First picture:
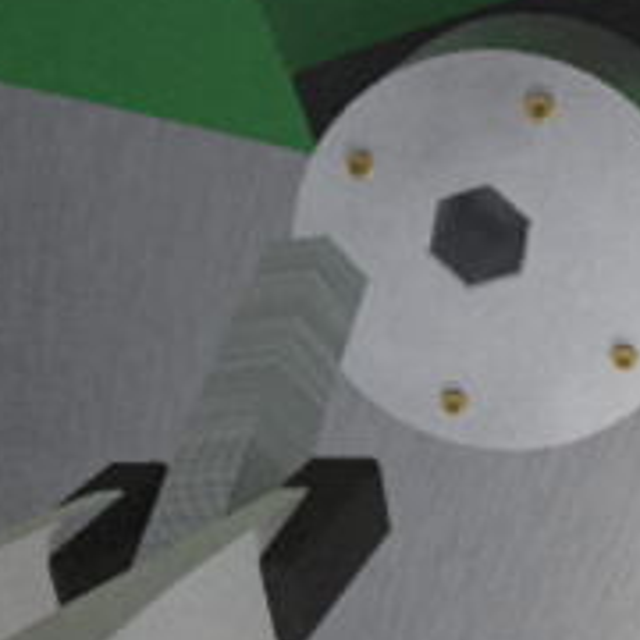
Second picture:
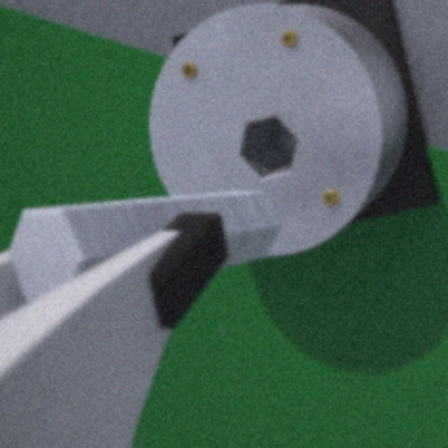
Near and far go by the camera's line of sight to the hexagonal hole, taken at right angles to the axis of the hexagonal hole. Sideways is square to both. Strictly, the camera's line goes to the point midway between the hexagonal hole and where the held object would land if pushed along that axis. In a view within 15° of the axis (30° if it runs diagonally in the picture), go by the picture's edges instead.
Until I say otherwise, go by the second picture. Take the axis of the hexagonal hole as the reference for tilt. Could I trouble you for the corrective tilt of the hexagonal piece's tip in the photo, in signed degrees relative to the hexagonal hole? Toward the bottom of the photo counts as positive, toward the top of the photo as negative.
-11°

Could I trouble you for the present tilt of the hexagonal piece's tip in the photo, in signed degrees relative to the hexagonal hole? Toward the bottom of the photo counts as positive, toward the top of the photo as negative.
+11°

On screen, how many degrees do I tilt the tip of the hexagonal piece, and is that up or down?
11°, up

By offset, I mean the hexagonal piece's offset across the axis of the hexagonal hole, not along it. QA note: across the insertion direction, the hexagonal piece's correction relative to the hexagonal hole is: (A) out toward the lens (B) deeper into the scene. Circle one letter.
B

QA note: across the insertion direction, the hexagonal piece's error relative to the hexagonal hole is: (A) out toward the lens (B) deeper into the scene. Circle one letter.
A

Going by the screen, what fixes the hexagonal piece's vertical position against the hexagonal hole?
Bring it higher

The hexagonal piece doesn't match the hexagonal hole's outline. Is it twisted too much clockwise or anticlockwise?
clockwise

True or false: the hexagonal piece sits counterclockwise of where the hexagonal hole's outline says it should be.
False.

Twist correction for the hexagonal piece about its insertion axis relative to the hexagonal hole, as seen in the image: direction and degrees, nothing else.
counterclockwise 13°
